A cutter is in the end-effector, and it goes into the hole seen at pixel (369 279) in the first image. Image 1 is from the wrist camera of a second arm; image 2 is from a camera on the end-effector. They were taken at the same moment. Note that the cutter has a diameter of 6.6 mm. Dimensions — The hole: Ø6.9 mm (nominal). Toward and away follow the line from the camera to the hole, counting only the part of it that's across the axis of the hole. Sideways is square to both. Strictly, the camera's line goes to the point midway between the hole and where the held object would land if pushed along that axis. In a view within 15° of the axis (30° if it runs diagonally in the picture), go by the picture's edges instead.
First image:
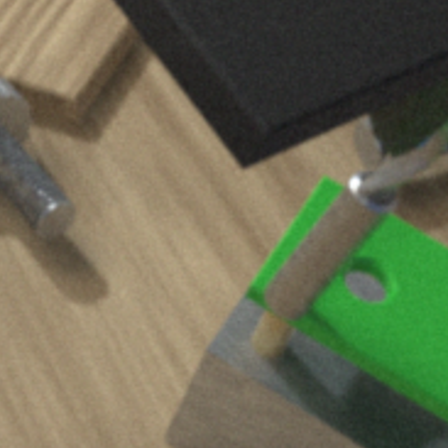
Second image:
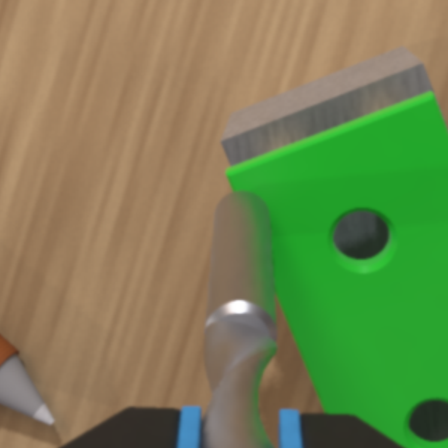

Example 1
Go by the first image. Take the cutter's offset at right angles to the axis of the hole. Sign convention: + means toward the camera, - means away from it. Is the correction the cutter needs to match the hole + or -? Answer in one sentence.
The correction is -.

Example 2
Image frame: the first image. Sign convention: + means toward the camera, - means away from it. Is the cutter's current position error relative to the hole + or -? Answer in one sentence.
The error is +.

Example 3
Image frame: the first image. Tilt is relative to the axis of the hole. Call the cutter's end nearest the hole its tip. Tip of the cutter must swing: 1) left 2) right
2

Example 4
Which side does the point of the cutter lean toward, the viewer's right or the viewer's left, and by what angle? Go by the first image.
The viewer's left, 7°

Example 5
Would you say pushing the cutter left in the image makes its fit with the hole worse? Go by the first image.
Yes

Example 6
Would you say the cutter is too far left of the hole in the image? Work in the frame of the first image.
Yes
